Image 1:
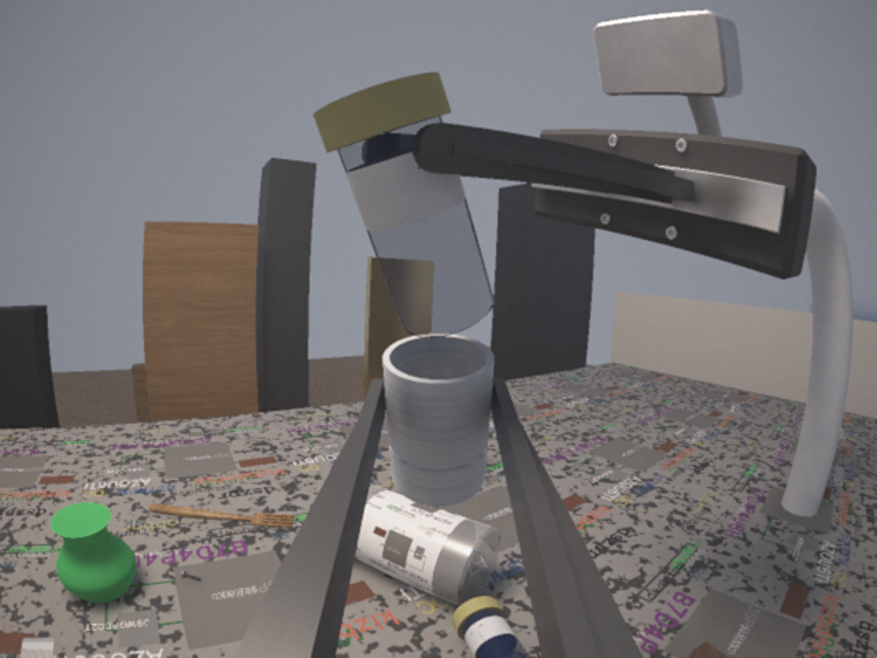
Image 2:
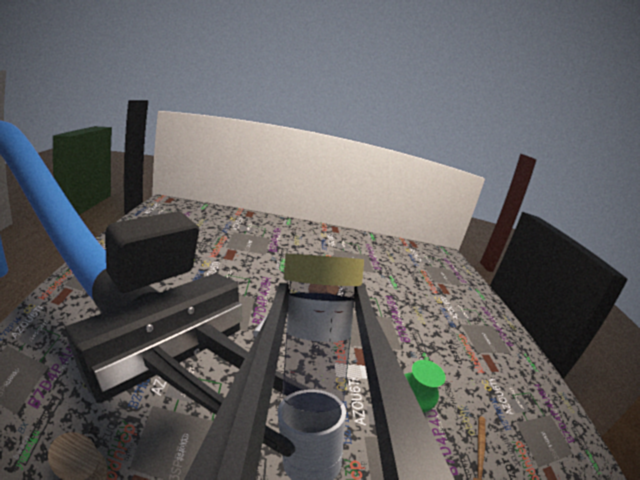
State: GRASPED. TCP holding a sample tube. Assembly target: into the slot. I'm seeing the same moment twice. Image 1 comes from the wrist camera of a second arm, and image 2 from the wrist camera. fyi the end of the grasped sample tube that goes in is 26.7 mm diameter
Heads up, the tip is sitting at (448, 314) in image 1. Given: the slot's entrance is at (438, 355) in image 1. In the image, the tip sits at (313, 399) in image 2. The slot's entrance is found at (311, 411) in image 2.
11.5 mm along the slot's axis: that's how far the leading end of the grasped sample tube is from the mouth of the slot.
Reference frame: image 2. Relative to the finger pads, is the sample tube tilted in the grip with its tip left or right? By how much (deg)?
4 degrees left

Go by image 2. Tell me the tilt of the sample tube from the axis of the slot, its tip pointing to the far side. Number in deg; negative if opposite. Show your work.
If it were straight, the sample tube would be seen about 47° from end-on
It's seen about 64° from end-on
Its back end leans 64 - 47 = 17° to the far side, so its tip points to the near side
So: -17

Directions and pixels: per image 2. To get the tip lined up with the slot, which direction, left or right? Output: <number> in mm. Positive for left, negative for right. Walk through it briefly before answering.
Tip at (313, 399), slot at (311, 411)
Gap along the axis ≈ 11.5 mm
Pushed straight in, it lands at (313, 417)
Its miss has a component of 1.7 px right
Scale that way ≈ 2.19 px/mm
Offset = 1.7 / 2.19 = 0.8 mm
So: 0.8

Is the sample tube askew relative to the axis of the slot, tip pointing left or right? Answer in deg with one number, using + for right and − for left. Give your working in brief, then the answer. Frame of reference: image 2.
Tip at (313, 399)
50 mm back along its center line: (322, 286)
If it were straight, that would be at (312, 296)
The difference has a component of 10.5 px right
At about 2.62 px/mm, that's 10.5 / 2.62 = 4.0 mm
Its back end leans asin(4.0 / 50) = 5° that way, so its tip points left
So: -5

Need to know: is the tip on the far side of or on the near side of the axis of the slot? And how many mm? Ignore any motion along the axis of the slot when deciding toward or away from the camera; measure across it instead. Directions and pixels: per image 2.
4.0 mm to the near side

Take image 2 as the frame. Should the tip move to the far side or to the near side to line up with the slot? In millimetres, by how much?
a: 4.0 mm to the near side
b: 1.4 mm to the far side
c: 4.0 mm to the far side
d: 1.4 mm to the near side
c

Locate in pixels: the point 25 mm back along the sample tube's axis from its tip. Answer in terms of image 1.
(421, 231)

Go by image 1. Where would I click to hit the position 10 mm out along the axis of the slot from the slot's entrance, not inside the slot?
(438, 323)

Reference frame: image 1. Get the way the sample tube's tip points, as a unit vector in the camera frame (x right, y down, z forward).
[0.29, 0.84, 0.45]

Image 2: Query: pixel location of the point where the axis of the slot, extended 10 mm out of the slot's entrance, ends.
(311, 395)

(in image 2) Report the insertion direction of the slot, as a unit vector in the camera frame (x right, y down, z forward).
[-0.01, 0.97, 0.23]

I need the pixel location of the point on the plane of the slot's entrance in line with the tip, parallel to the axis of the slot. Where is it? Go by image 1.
(448, 351)
